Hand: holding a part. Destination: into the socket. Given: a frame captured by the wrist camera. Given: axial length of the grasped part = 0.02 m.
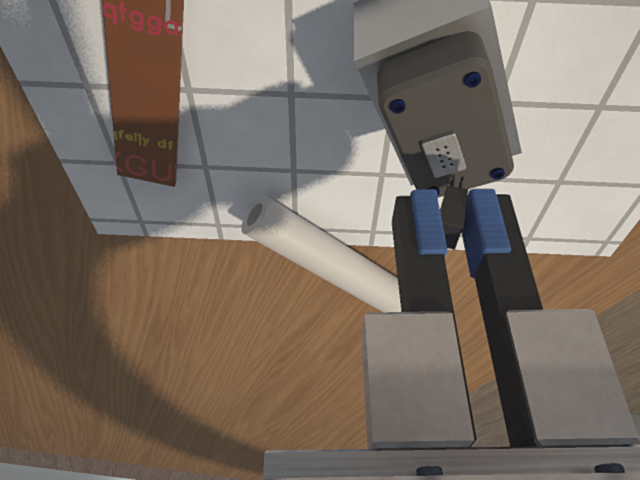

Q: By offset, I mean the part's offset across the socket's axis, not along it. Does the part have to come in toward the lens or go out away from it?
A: in
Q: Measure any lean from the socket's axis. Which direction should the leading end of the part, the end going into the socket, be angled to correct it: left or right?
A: left
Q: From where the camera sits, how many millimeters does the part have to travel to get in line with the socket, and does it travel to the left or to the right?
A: 1.6 mm, to the left
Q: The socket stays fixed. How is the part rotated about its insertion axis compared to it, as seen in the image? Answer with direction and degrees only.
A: clockwise 25 degrees
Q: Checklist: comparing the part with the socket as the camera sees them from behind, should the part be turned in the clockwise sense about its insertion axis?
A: No
